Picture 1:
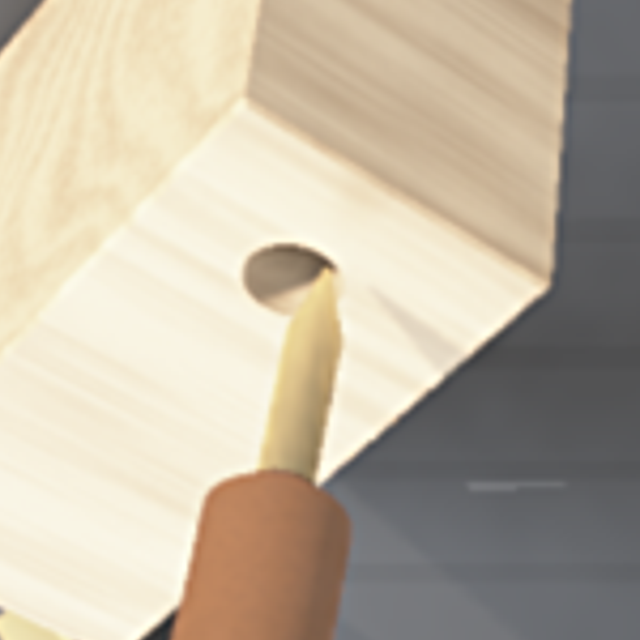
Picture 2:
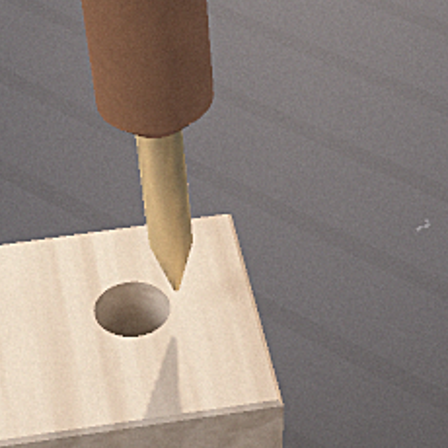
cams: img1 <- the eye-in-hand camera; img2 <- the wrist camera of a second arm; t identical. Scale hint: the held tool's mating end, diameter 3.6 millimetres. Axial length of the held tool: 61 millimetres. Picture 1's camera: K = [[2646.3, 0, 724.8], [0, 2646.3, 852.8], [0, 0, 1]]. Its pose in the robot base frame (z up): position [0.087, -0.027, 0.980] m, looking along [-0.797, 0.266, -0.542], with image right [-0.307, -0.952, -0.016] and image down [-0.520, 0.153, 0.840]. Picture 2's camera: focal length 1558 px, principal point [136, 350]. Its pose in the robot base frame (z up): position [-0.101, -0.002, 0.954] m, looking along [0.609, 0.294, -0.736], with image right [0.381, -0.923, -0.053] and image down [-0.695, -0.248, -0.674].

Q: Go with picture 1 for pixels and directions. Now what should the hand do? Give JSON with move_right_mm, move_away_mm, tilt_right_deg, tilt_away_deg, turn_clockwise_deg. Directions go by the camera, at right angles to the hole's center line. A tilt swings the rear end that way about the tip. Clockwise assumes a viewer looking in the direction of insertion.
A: {"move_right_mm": -2.0, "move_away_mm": 3.2, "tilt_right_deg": 3, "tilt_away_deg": -1, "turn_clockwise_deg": 0}
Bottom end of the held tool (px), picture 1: [327, 272]
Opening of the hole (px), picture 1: [292, 280]
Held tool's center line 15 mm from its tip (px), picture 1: [289, 458]
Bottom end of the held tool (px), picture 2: [176, 288]
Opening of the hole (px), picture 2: [132, 308]
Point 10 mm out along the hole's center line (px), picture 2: [125, 221]
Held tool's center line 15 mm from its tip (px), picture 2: [160, 147]
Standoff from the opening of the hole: 1.9 mm
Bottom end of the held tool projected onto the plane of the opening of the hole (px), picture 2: [177, 305]
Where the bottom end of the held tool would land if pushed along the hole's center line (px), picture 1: [330, 250]
